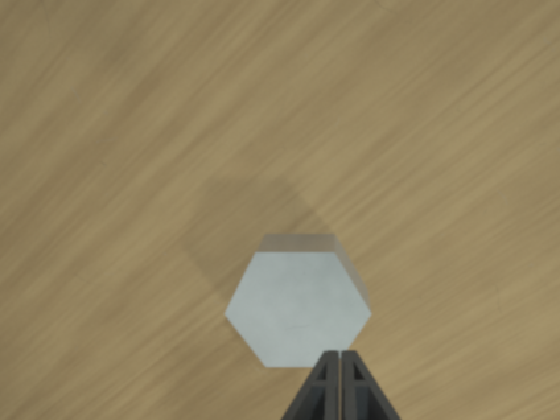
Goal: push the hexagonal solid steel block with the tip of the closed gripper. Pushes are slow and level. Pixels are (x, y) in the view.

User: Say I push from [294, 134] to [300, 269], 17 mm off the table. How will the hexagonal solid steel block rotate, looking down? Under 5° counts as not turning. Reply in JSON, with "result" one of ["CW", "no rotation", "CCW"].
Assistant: {"result": "no rotation"}
